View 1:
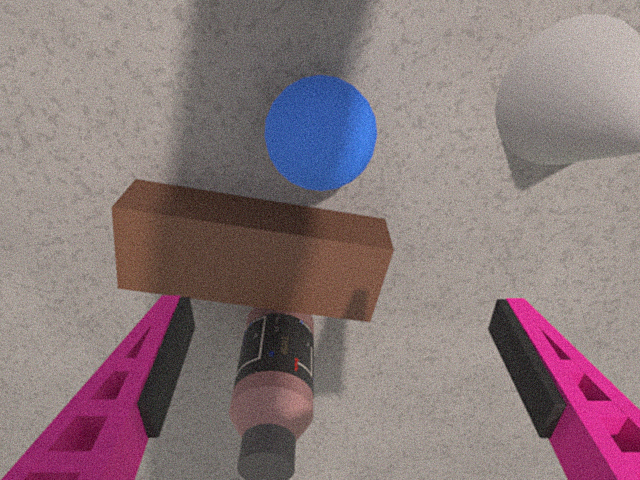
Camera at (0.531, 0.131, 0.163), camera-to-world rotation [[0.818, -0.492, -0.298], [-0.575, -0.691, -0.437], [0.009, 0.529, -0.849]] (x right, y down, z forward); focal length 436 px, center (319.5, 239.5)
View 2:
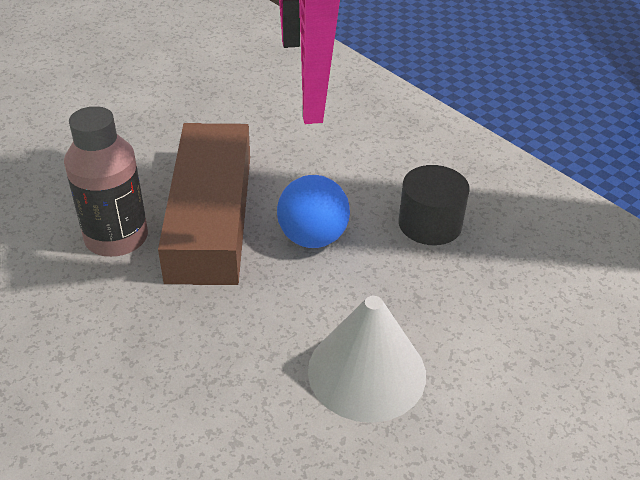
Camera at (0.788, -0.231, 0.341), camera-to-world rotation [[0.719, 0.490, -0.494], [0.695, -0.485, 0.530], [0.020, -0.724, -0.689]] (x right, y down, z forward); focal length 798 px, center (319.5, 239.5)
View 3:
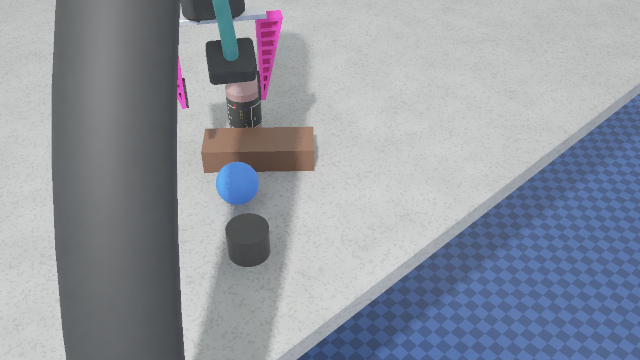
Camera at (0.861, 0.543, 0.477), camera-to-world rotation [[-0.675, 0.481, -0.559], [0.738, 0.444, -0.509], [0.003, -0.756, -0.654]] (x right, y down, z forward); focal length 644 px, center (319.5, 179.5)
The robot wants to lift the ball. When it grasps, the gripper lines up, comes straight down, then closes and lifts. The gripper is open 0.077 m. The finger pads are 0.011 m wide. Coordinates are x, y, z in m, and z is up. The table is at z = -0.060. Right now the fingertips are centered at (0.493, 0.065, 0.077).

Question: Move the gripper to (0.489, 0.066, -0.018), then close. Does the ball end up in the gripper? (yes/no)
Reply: no

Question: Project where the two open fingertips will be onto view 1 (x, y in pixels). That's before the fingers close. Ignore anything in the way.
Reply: (236, 171) and (409, 173)
